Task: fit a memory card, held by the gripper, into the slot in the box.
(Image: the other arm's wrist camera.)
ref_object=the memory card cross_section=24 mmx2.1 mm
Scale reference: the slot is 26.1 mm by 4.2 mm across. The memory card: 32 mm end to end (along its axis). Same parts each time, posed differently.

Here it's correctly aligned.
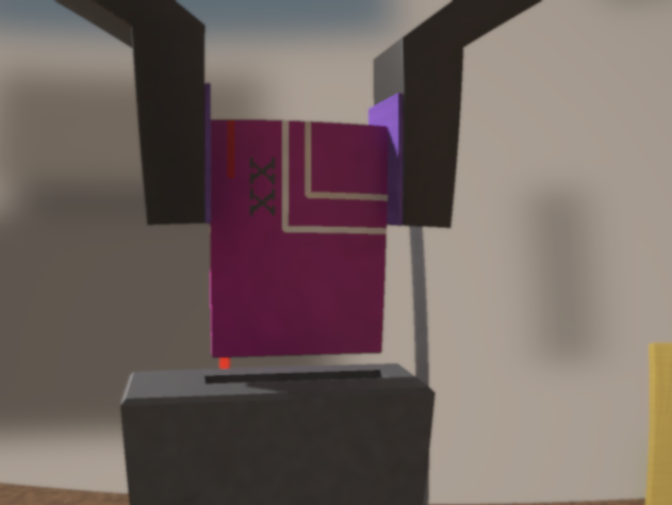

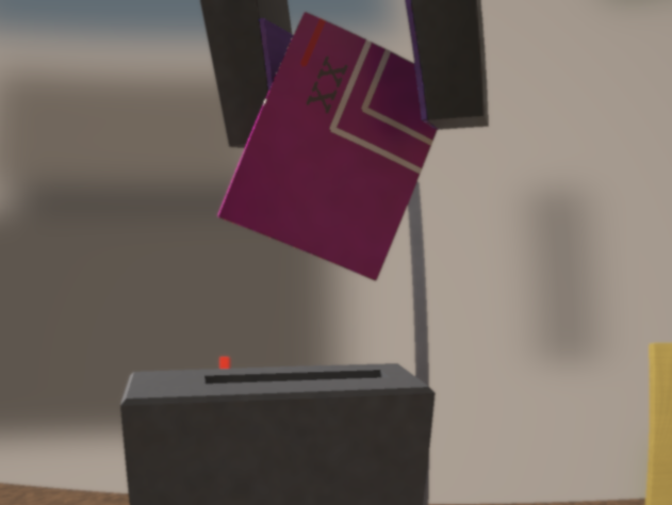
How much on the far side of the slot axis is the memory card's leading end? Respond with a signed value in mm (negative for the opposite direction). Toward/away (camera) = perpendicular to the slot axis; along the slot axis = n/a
2.2
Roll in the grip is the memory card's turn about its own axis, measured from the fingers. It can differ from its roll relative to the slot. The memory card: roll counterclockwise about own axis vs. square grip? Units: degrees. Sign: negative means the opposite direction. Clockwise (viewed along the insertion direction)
35
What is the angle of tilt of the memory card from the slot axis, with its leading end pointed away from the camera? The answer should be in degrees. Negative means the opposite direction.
-4
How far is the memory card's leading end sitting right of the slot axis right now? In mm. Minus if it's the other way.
-0.1
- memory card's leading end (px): [298, 249]
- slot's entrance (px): [297, 376]
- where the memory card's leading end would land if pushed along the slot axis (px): [296, 372]

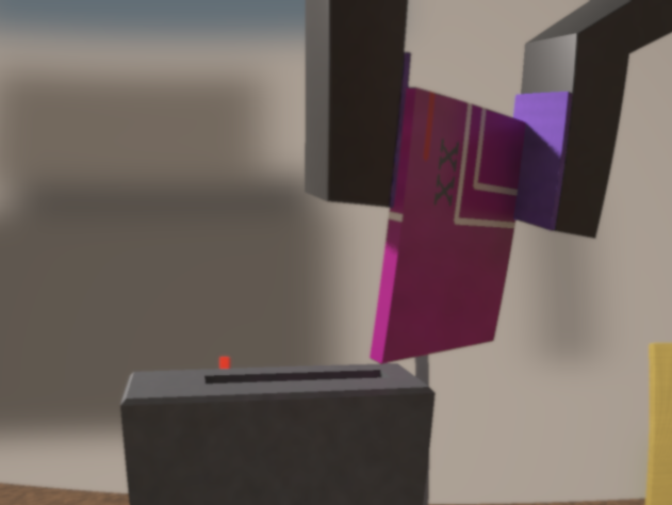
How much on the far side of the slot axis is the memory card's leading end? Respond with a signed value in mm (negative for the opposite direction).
-2.5
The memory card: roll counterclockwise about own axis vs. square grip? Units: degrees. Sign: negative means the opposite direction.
27
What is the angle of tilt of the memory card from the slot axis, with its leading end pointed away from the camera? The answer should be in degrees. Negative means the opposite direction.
6
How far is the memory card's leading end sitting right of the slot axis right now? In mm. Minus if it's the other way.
19.1
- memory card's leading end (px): [438, 349]
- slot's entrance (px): [297, 376]
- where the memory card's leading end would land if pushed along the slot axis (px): [435, 388]
